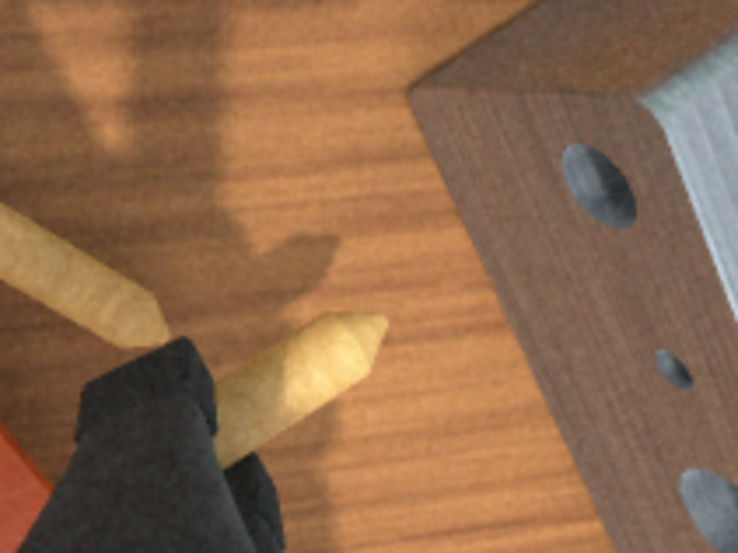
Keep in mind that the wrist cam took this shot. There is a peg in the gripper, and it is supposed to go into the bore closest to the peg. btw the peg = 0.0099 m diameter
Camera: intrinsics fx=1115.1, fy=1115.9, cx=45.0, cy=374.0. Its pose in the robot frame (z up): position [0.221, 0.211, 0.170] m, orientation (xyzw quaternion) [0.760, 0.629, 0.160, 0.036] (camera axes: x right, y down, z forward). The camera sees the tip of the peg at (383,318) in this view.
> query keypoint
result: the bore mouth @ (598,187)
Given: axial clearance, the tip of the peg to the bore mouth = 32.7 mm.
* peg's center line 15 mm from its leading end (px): (286,381)
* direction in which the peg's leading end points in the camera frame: [0.84, -0.54, 0.02]
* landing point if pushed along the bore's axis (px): (591,182)
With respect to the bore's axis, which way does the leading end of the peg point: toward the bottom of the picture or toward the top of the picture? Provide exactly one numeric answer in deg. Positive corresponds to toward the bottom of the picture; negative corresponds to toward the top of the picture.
0
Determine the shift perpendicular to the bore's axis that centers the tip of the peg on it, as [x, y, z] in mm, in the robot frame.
[0.6, 0.2, 1.0]
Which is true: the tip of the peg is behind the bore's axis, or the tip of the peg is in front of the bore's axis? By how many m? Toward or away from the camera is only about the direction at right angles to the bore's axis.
behind, 0.0007 m
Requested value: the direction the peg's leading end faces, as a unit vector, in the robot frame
[-0.38, 0.93, 0.00]
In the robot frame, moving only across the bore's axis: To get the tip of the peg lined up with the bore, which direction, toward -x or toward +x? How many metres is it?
+x, 0.0006 m
